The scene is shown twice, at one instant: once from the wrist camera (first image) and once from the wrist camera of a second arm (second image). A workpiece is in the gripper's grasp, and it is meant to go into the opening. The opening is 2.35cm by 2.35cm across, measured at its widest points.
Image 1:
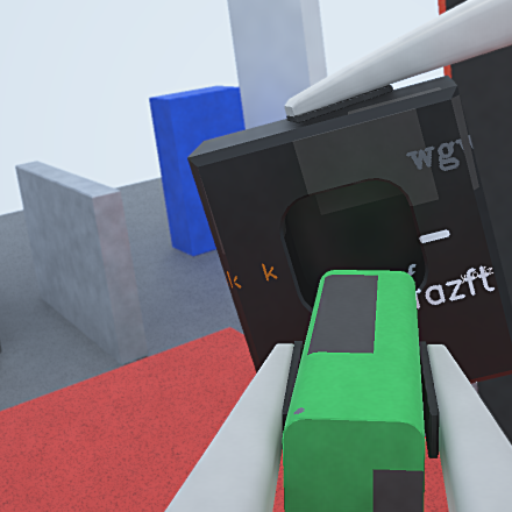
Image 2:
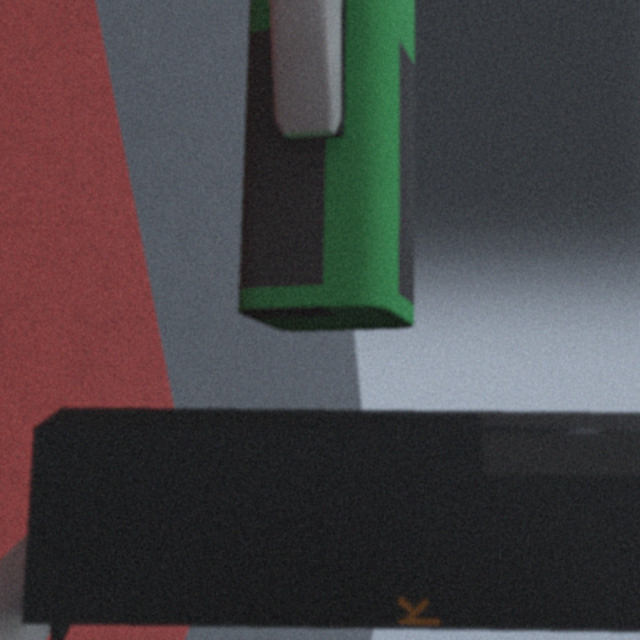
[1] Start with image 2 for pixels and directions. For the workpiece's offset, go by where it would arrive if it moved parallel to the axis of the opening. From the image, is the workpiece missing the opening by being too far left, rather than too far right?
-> Yes
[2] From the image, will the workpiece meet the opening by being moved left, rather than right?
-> No
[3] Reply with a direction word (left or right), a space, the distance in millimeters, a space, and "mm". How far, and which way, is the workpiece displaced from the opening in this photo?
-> left 8 mm
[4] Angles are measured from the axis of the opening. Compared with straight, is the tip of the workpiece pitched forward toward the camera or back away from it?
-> The tip is pitched forward toward the camera.
